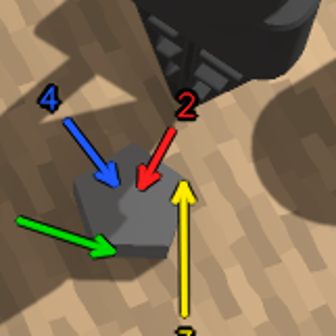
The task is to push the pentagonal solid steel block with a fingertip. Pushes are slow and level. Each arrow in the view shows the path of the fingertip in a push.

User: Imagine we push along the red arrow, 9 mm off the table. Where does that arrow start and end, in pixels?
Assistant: From [171, 130] to [141, 186]

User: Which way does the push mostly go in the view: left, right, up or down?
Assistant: down

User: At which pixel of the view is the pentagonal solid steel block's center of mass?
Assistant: [131, 205]

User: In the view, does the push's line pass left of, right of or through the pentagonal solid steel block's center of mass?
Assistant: Through it

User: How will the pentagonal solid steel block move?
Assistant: It slides along with almost no turn.
